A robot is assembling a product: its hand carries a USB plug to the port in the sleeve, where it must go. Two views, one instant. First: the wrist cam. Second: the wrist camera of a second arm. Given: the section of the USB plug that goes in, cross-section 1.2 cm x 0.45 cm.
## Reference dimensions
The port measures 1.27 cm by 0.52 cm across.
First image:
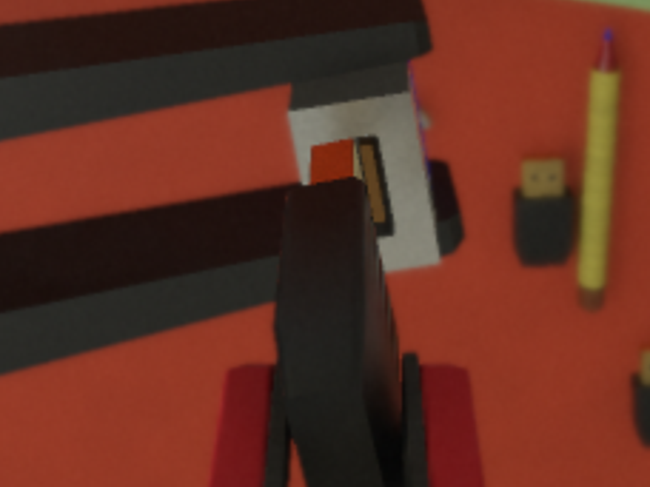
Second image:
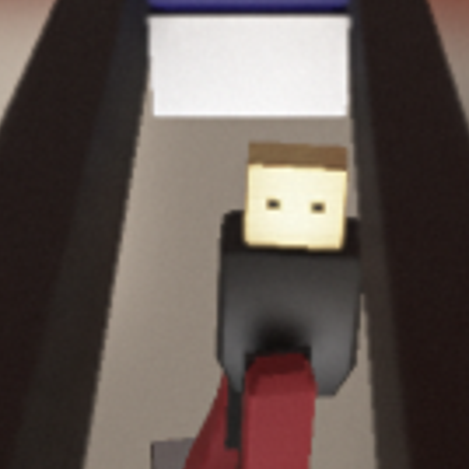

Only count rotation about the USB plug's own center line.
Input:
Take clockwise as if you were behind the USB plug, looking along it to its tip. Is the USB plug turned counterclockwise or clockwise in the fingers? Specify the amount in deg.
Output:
Counterclockwise, 12°
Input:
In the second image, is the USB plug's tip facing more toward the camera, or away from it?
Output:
Toward
